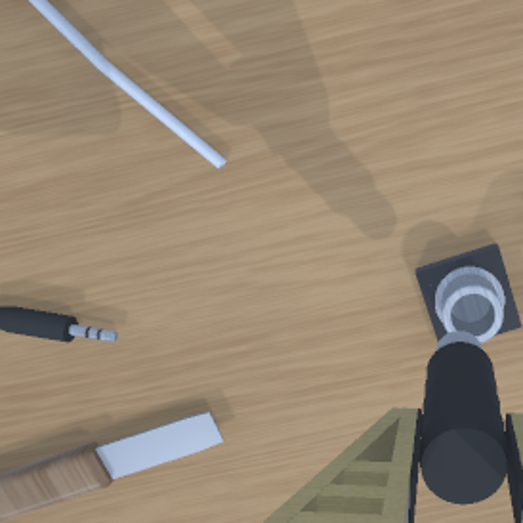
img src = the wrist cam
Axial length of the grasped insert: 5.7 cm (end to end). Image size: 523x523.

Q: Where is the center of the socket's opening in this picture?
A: (473, 315)

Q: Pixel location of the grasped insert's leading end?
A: (459, 352)

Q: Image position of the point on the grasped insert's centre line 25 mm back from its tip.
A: (460, 391)

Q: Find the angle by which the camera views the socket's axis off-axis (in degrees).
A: 16

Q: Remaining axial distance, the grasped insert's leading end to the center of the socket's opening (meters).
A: 0.020 m

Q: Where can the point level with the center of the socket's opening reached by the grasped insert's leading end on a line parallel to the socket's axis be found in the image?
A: (456, 328)

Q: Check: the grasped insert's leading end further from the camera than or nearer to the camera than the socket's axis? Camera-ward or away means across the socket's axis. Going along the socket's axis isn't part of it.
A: Further

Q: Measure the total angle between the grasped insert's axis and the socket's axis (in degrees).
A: 2
